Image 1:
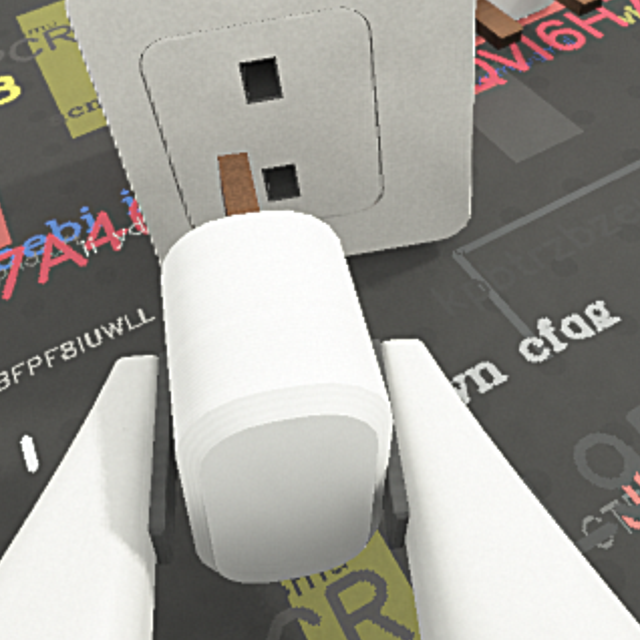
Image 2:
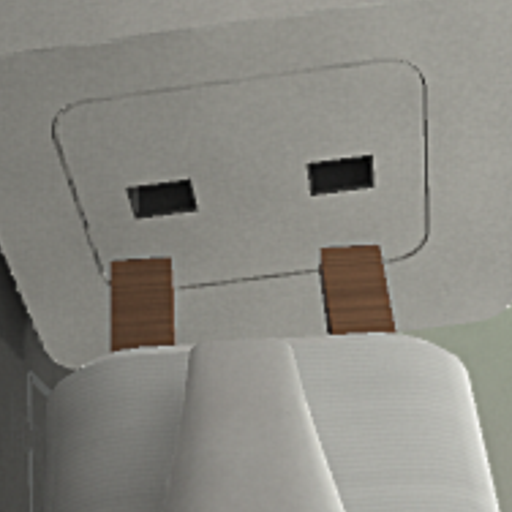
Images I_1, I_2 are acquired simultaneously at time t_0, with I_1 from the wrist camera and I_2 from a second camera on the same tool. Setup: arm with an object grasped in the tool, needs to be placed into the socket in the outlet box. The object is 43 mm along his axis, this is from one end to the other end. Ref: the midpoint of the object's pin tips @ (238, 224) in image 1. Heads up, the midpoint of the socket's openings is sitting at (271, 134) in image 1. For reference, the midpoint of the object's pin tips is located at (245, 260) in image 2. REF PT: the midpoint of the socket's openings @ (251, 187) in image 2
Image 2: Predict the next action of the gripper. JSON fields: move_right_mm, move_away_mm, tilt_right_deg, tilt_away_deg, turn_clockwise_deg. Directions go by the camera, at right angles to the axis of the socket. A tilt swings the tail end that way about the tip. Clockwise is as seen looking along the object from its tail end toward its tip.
{"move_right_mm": 1.3, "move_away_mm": 6.7, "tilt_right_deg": -1, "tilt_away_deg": -4, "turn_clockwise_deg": -7}
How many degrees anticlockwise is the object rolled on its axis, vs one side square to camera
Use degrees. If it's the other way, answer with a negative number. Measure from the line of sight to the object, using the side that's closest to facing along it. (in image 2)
-3
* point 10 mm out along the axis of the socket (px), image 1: (277, 177)
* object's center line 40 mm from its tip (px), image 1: (286, 480)
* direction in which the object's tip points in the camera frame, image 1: [-0.17, -0.65, 0.74]
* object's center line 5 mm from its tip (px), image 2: (249, 299)
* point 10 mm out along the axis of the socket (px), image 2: (256, 248)
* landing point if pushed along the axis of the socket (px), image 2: (237, 148)
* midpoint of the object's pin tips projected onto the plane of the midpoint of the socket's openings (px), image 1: (231, 145)
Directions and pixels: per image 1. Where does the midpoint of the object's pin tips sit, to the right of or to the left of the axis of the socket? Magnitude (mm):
left, 6.7 mm
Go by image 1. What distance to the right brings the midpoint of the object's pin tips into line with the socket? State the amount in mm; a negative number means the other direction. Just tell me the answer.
6.7
